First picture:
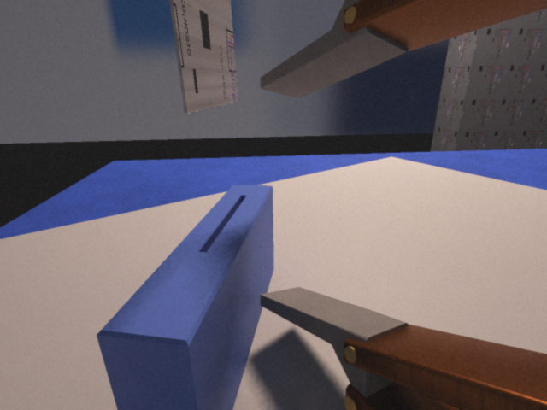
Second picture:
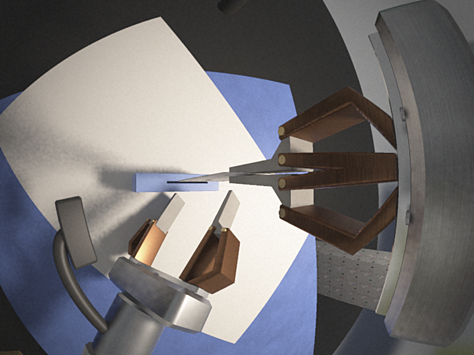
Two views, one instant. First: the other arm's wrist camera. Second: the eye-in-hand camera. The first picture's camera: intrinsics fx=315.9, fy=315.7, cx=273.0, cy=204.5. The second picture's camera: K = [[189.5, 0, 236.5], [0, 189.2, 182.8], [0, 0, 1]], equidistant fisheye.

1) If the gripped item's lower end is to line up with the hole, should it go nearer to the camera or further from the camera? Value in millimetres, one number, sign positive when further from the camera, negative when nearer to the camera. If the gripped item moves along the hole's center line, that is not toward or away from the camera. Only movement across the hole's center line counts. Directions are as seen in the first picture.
1.1
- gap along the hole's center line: 44.6 mm
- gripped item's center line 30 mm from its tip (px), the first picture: (207, 11)
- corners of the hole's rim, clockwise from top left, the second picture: (166, 181), (207, 181), (207, 183), (166, 183)
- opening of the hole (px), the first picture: (226, 218)
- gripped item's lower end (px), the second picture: (202, 181)
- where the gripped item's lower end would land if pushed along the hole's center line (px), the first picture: (225, 219)
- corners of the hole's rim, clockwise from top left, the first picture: (241, 195), (246, 195), (205, 251), (198, 251)
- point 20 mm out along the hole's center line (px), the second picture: (194, 181)
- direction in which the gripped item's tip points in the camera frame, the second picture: [-0.59, 0.05, 0.81]
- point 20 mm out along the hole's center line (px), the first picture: (223, 171)
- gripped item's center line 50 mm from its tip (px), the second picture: (228, 177)
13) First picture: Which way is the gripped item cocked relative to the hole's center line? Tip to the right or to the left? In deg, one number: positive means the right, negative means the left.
1
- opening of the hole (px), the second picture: (188, 182)
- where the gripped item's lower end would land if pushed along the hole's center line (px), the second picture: (187, 182)
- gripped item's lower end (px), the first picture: (217, 106)
